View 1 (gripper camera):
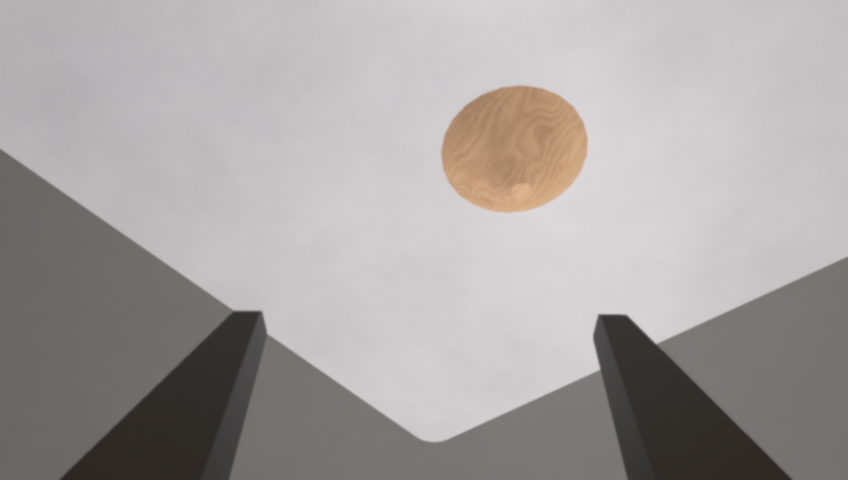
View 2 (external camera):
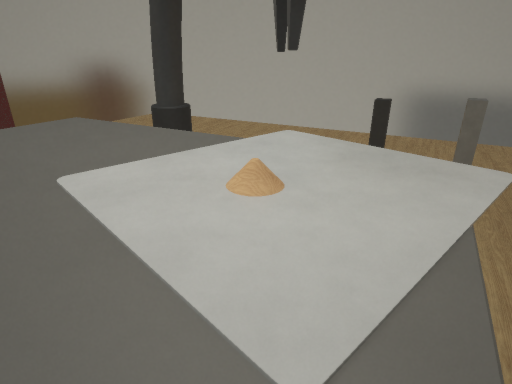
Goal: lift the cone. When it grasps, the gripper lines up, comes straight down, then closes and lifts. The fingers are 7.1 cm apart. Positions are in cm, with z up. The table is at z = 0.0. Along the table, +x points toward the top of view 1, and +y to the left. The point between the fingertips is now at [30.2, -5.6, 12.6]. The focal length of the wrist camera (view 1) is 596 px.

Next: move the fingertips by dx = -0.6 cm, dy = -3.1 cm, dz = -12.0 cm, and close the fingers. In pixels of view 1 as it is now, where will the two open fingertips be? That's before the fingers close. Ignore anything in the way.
[420, 102] and [608, 103]

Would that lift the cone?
No.

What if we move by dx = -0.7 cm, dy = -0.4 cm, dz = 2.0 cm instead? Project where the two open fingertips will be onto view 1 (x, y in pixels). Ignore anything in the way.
[267, 418] and [629, 422]

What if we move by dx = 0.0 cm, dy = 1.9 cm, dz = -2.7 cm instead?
[214, 241] and [497, 243]

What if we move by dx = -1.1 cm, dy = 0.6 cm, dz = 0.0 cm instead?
[244, 355] and [558, 358]

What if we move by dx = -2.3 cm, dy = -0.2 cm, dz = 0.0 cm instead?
[287, 388] and [585, 391]
